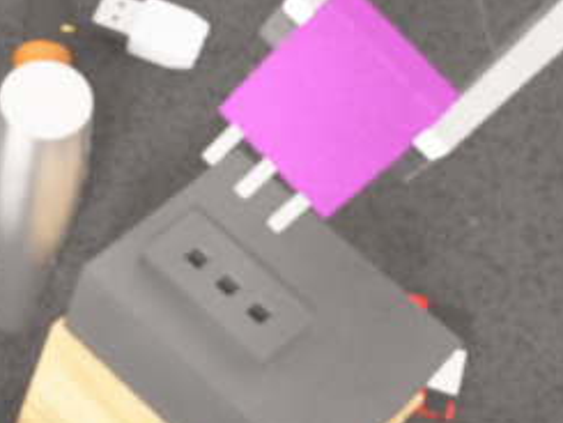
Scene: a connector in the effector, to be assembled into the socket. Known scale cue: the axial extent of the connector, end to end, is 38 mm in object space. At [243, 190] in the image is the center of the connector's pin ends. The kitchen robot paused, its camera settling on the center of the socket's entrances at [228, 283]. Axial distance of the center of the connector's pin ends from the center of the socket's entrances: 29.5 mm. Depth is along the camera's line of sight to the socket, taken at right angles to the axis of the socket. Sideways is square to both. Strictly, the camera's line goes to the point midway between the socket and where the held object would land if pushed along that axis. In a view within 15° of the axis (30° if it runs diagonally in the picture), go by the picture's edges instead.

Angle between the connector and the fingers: 67.4 deg
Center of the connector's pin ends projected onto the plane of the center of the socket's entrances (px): [196, 281]
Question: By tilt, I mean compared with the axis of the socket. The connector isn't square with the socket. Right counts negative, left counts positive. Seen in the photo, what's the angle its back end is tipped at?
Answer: -16.0°
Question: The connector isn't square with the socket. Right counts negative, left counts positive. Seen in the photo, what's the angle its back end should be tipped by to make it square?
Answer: 16.0°
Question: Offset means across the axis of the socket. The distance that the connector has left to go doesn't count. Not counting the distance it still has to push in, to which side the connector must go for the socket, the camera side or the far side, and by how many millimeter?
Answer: To the far side, 3.0 mm.
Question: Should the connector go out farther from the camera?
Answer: Yes
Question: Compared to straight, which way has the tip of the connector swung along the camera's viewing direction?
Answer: Toward the camera
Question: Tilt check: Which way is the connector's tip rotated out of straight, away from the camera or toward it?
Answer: The tip is rotated 12.7° toward the camera.
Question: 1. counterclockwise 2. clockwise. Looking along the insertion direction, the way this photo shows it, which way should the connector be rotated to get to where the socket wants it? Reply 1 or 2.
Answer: 2
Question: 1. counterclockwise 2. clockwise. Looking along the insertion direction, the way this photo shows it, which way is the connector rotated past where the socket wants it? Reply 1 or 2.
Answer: 1
